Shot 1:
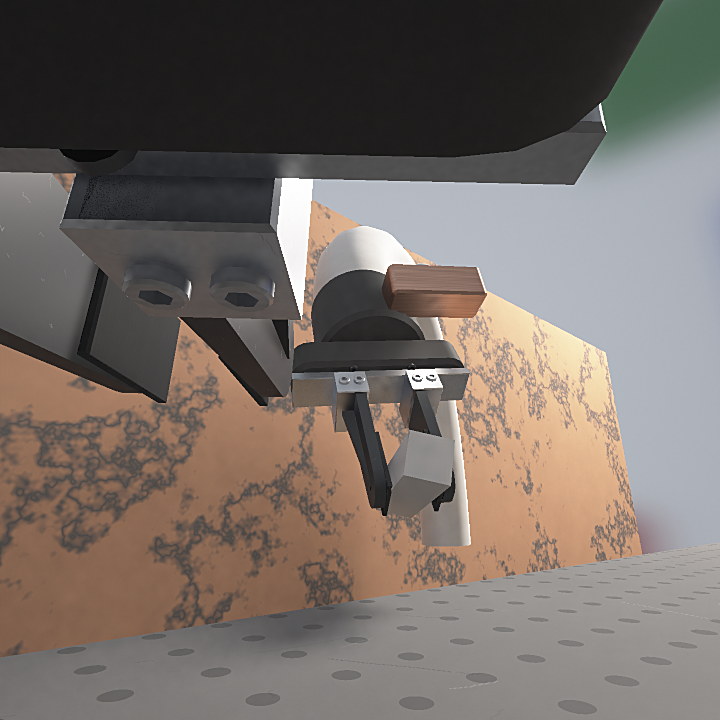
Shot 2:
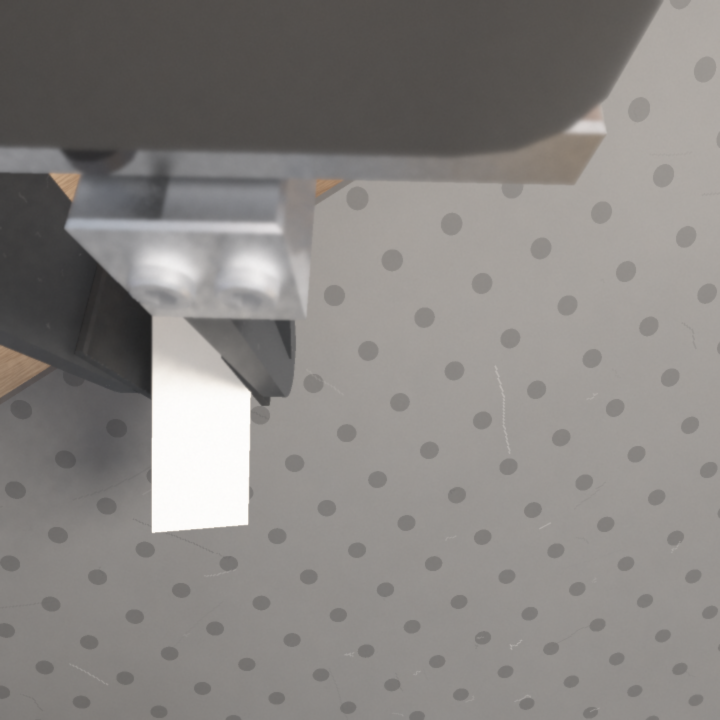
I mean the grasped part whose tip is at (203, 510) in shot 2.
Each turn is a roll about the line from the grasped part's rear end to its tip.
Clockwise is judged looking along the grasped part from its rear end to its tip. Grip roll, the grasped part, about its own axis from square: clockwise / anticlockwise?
anticlockwise

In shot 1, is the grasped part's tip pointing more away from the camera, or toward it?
toward
